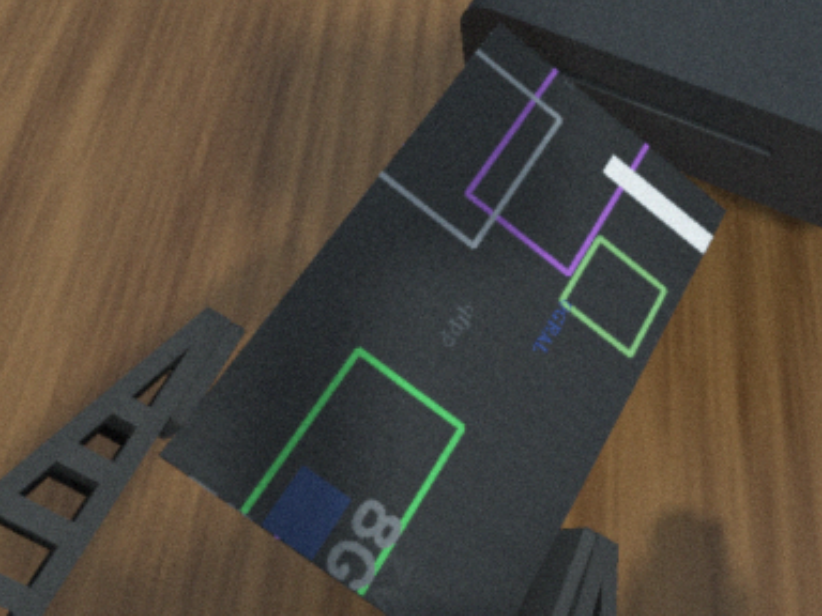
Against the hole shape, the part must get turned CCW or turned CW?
CCW
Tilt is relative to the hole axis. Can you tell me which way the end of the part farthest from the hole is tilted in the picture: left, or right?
Left
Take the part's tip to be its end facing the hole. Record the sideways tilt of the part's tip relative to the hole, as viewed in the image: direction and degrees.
Right, 4°
